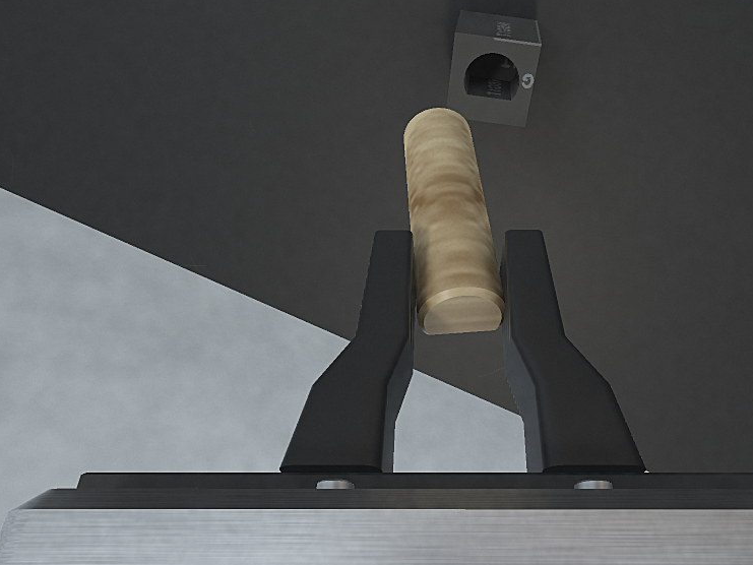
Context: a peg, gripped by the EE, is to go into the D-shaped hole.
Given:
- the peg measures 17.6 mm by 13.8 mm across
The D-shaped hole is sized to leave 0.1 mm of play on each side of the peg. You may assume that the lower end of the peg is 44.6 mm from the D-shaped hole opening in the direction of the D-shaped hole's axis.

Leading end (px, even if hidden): [437, 134]
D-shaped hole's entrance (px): [491, 81]
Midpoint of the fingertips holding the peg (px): [458, 257]
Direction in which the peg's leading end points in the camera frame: [-0.09, -0.75, 0.65]
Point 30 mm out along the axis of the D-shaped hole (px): [490, 115]
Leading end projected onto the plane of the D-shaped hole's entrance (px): [449, 81]
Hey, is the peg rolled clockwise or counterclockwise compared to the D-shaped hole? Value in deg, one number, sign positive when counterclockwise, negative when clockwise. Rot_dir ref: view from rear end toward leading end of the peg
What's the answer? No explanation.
6
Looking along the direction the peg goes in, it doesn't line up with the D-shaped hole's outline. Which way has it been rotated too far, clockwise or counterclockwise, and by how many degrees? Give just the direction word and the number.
counterclockwise 6
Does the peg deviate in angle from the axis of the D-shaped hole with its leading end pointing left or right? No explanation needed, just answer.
Left
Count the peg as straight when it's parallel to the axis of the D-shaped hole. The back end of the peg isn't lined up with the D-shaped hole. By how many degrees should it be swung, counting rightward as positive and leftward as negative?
-11°
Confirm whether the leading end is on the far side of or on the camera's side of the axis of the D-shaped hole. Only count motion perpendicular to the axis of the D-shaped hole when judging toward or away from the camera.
Far side
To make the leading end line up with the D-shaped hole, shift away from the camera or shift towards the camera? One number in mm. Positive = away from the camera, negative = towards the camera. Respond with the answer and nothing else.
-2
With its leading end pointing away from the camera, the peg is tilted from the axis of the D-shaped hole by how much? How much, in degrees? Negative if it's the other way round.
-11
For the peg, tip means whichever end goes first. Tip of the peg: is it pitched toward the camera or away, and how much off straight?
Toward, 11°
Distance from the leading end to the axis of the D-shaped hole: 14 mm
